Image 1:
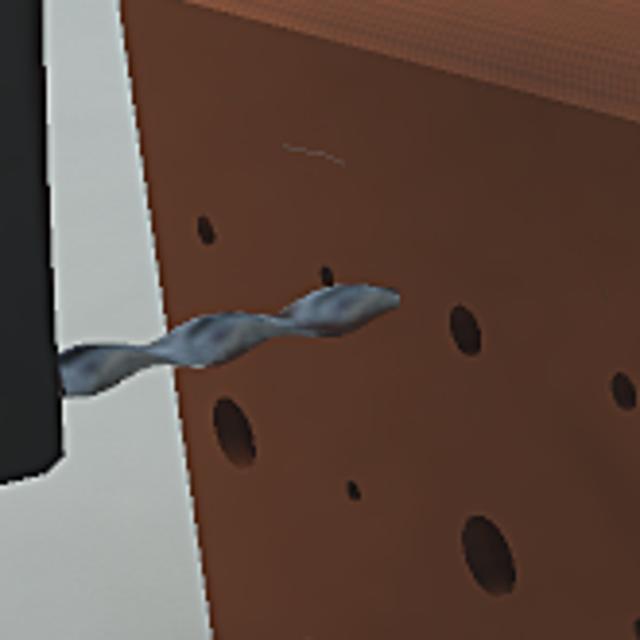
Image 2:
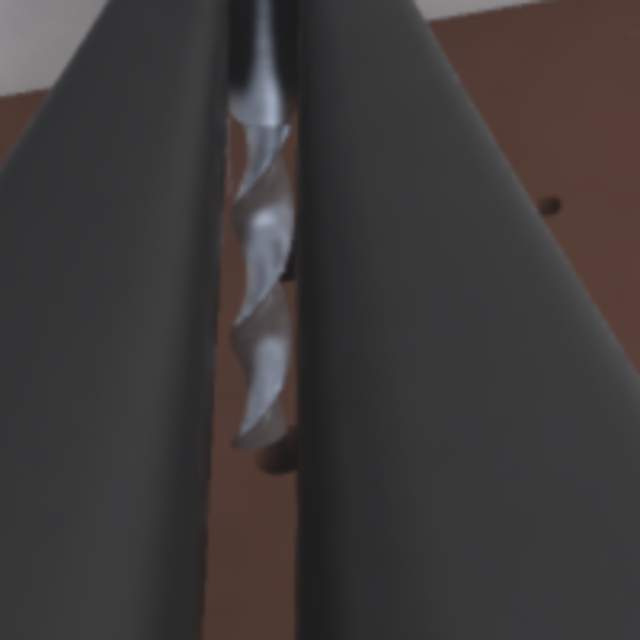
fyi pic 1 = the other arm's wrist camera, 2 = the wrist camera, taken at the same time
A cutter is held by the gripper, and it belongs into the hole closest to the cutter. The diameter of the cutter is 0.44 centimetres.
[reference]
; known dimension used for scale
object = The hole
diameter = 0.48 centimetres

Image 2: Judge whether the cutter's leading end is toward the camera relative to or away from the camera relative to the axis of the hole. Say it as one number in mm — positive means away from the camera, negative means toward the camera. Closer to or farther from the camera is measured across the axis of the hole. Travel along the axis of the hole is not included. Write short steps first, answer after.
Image 2: leading end at (258, 436), hole at (283, 450)
Image 1: leading end at (392, 298), hole at (465, 331)
Let g be the gap along the axis, d the offset away from image 2's camera, and s the offset to the right in image 2
s ≈ -1.4 mm
In image 2 it looks 1.4 mm out along the axis: 0.69 g + 0.72 d = 1.4
In image 1 it looks -4.7 mm across the axis (down is positive): 0.99 d - 0.16 s = -4.7
Solving: g = 7.2 mm, d = -5.0 mm
So: -5.0
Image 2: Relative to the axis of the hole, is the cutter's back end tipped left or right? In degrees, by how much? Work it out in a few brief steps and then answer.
Leading end at (258, 436)
30 mm back along its center line: (262, 105)
If it were straight, that would be at (152, 118)
The difference has a component of 109.1 px right
At about 15.61 px/mm, that's 109.1 / 15.61 = 7.0 mm
Its back end leans asin(7.0 / 30) = 13° that way, so its leading end points left
So: right, 13°
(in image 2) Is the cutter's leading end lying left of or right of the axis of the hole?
left
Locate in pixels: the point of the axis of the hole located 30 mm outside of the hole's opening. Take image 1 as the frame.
(172, 429)
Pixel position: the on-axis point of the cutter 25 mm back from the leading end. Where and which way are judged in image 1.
(112, 364)
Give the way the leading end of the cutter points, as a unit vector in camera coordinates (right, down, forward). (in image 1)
[0.88, -0.24, 0.40]
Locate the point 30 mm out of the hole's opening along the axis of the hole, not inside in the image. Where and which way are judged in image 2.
(185, 152)
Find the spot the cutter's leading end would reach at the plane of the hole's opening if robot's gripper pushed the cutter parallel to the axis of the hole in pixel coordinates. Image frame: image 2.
(281, 504)
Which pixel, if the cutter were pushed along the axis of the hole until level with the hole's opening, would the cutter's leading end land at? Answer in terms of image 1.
(460, 276)
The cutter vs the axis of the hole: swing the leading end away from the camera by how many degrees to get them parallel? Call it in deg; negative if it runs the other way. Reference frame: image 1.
13
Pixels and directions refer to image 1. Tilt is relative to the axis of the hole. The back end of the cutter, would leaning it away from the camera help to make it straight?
No
